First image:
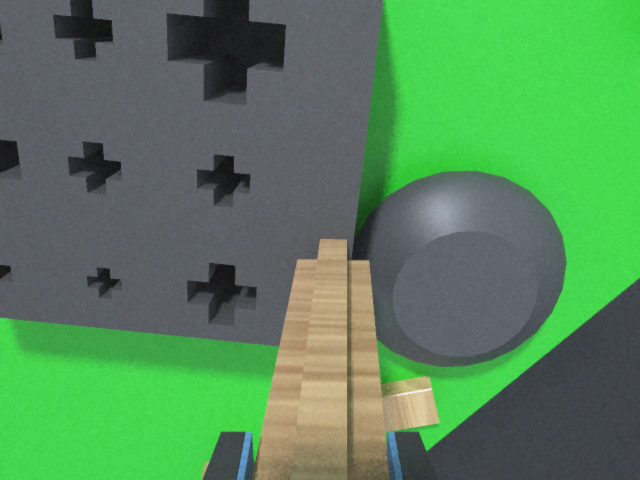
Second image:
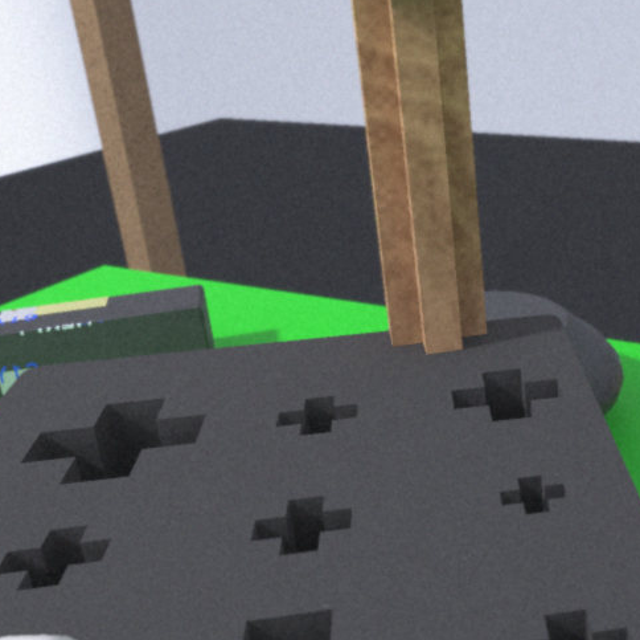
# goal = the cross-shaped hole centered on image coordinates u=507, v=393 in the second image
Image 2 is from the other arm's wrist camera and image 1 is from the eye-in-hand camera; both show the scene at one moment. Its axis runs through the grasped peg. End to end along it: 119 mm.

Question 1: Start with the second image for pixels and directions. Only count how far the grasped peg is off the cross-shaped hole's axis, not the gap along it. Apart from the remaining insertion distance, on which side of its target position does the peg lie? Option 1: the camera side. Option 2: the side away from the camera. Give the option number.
2
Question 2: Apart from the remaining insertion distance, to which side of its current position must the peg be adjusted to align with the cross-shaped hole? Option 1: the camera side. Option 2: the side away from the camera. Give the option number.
1
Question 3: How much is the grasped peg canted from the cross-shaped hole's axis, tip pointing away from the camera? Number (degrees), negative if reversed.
0.0
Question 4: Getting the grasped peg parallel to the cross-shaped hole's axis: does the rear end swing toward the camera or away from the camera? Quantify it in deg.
0.0 degrees
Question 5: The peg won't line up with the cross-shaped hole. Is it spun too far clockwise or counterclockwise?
It's spun 5.1° too far counterclockwise.
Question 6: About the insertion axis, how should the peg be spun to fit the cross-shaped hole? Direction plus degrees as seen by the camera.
CW 5.1°
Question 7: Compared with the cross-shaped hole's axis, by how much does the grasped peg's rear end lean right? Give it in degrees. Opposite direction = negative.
0.0
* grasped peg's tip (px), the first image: [333, 271]
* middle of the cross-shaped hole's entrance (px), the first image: [221, 295]
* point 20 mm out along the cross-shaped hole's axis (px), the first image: [208, 322]
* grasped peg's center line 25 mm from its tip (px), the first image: [331, 305]
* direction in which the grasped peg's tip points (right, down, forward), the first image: [0.05, -0.38, 0.92]
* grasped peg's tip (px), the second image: [438, 333]
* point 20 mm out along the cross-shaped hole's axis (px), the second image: [502, 318]
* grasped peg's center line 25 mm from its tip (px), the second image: [430, 249]
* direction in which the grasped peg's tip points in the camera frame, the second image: [0.04, 0.93, 0.38]
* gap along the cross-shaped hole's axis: 0.1 mm
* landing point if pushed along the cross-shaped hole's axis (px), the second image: [438, 333]
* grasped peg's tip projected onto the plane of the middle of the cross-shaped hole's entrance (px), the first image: [333, 271]
